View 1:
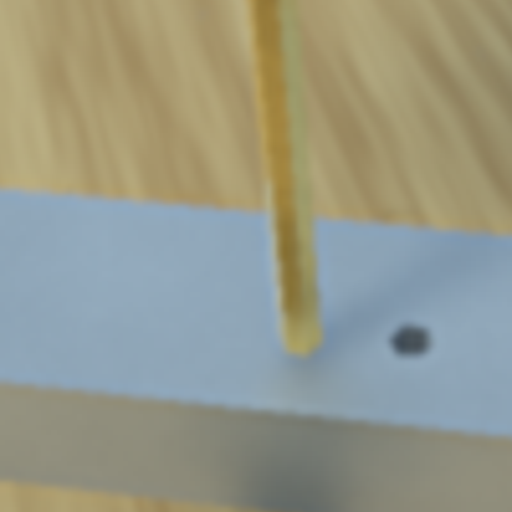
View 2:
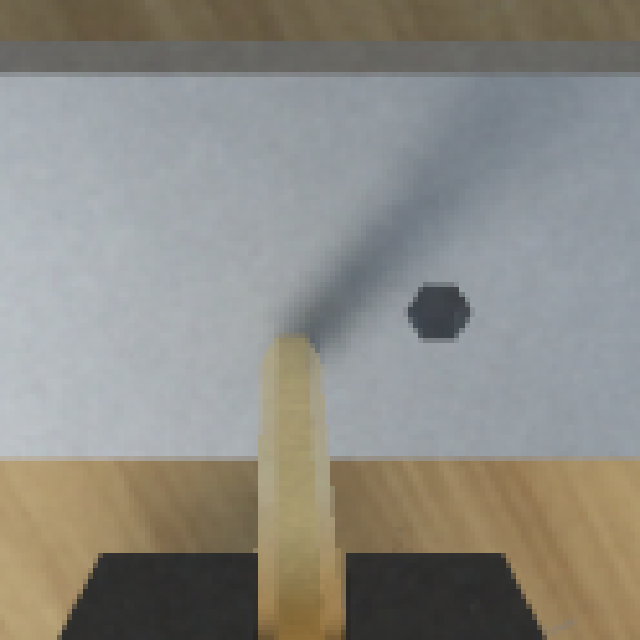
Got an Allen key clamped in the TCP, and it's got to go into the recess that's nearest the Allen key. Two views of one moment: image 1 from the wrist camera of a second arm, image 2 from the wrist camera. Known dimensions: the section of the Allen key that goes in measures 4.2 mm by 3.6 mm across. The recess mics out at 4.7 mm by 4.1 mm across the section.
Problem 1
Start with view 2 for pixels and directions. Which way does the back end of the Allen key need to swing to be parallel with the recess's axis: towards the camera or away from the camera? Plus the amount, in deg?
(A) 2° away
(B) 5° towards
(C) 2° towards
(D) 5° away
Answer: A
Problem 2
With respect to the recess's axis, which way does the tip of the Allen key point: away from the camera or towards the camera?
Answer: away
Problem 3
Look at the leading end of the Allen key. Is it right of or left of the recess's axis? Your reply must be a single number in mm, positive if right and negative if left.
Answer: -11
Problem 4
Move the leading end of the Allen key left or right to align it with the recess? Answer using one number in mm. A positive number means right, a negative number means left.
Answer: 11
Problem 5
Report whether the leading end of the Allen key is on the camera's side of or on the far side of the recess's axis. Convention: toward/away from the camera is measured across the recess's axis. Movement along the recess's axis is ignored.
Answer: far side
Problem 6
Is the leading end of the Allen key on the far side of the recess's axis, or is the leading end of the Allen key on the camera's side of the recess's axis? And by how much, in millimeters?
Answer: far side, 2 mm
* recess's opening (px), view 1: (412, 340)
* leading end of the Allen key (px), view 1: (301, 343)
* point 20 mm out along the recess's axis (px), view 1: (406, 184)
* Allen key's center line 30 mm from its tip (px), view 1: (279, 84)
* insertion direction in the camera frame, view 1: [0.00, 0.73, 0.69]
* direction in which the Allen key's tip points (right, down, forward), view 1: [-0.01, 0.74, 0.67]
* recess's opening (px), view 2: (439, 312)
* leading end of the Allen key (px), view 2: (291, 360)
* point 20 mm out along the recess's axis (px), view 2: (460, 403)
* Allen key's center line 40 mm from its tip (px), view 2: (297, 571)
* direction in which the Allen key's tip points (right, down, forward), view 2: [-0.01, -0.27, 0.96]
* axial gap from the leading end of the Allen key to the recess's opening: 1 mm
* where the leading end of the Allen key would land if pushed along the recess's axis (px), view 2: (291, 354)
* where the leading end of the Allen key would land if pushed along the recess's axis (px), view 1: (302, 352)
